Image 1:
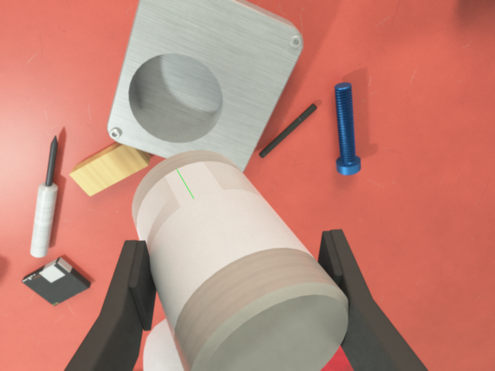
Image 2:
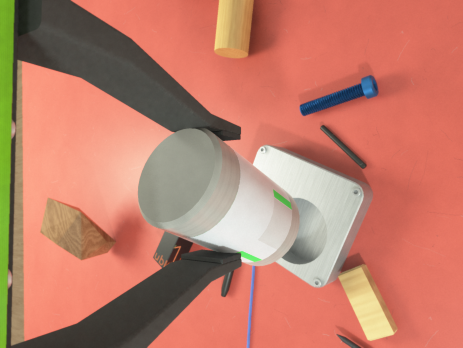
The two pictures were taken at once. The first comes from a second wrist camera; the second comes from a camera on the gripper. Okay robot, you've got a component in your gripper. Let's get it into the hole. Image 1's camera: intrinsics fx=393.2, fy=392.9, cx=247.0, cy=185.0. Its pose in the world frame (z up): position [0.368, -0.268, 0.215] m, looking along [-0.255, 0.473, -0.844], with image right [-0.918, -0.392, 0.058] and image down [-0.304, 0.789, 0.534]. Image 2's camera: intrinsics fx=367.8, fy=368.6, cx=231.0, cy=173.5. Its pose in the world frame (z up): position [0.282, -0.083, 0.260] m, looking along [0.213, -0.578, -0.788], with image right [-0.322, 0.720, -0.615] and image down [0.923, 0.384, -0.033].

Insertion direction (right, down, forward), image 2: [0.62, 0.03, 0.79]
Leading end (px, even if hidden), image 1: (190,199)
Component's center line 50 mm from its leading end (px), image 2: (211,195)
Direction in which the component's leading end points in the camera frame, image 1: [-0.41, -0.50, 0.76]
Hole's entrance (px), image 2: (295,230)
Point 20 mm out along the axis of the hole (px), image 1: (172,115)
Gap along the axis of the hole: 70 mm
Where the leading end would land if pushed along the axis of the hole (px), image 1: (198,128)
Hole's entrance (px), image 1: (176,101)
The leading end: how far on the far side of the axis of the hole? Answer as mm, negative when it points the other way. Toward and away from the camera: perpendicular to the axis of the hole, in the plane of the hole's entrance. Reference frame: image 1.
+13
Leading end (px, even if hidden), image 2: (263,225)
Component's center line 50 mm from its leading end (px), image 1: (238,286)
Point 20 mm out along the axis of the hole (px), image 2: (282,233)
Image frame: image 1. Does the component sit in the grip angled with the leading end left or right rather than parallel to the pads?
Left
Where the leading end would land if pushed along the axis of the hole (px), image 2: (316,218)
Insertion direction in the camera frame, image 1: [-0.06, -0.53, 0.84]
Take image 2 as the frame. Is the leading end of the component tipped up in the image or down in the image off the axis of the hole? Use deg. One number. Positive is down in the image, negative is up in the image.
+20.2
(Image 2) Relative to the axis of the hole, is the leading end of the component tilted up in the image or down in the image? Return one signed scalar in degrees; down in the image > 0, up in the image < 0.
+20.2
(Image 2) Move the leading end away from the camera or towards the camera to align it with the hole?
Away
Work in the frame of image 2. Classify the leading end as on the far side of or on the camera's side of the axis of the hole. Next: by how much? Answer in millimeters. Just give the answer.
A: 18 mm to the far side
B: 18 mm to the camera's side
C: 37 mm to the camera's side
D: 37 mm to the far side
B
